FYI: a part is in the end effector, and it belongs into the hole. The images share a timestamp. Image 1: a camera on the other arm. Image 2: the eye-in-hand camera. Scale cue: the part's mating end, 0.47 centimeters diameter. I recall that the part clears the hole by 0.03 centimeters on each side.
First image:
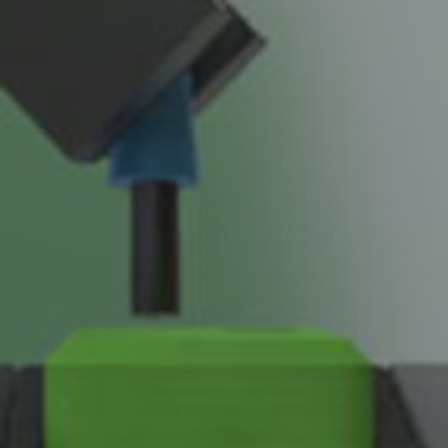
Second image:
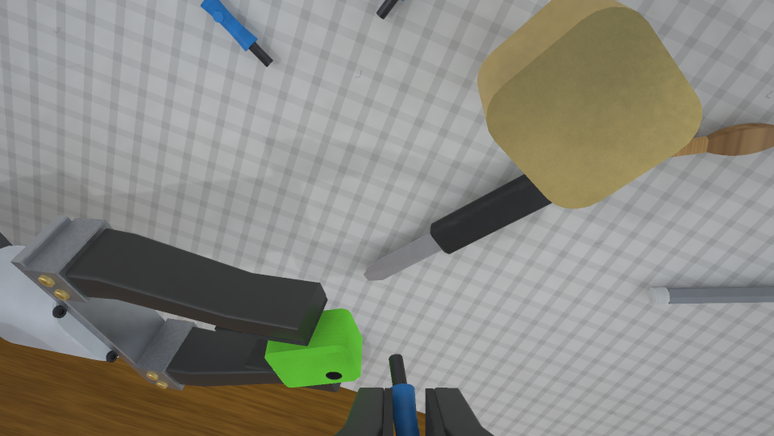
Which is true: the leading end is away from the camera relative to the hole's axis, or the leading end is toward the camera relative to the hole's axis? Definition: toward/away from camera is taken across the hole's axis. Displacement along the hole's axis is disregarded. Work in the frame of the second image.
Toward

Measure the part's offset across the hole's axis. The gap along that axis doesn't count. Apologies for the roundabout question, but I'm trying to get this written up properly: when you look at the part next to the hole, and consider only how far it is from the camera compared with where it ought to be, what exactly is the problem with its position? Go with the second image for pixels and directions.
It's too close to the camera

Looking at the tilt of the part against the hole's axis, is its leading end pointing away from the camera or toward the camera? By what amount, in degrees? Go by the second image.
Away, 2.6 degrees

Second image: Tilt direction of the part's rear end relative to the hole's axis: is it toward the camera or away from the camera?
Toward

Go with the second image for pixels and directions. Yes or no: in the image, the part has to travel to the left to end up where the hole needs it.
Yes
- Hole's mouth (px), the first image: (260, 330)
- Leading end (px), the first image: (155, 316)
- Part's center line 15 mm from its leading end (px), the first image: (153, 148)
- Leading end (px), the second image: (395, 357)
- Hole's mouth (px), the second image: (333, 375)
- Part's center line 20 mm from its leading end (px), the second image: (404, 416)
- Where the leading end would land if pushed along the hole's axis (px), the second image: (395, 356)
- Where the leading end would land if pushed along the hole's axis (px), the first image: (155, 321)
